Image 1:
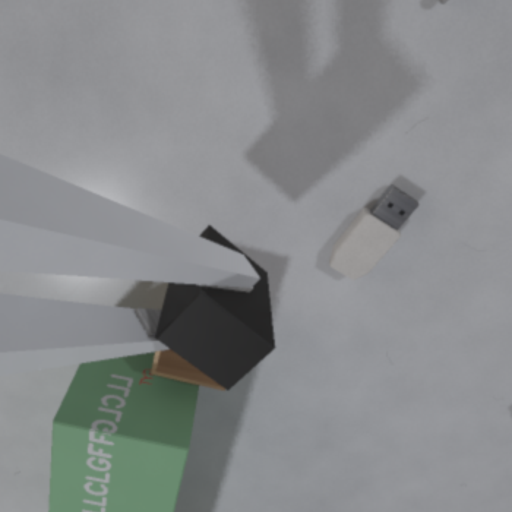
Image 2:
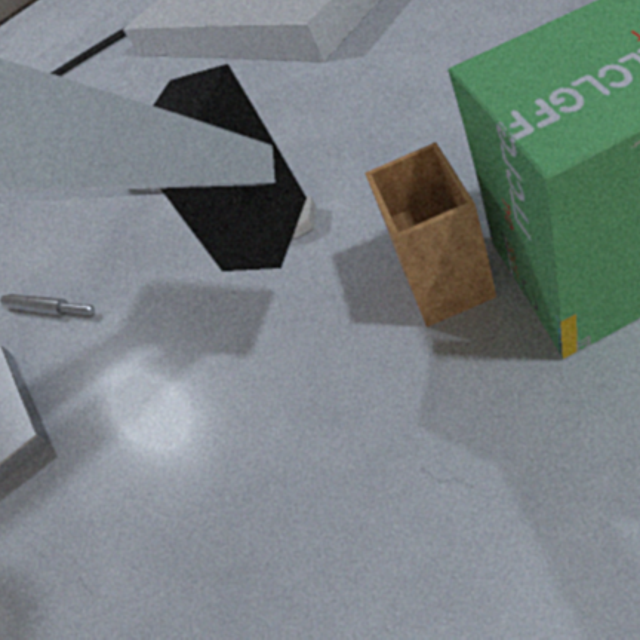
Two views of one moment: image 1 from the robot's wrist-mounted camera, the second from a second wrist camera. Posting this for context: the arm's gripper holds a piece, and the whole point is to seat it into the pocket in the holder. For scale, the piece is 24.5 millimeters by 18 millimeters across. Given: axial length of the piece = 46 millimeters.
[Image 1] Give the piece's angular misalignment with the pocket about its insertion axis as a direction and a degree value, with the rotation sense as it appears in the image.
clockwise 27 deg

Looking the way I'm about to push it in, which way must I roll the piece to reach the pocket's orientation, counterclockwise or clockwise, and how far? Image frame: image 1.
Counterclockwise, 27°.

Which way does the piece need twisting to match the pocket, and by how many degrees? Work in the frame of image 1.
Counterclockwise, 27°

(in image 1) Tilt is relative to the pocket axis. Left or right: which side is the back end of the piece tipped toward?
Right

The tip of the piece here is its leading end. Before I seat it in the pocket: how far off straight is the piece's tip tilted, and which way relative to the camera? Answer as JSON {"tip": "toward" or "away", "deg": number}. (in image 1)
{"tip": "away", "deg": 3}

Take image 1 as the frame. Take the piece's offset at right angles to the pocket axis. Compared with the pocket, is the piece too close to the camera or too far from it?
Too close

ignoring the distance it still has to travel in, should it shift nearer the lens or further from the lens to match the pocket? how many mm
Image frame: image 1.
further from the lens, 42 mm

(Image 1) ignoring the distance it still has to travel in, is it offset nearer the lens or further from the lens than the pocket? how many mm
nearer the lens, 42 mm

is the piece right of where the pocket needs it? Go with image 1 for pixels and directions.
yes
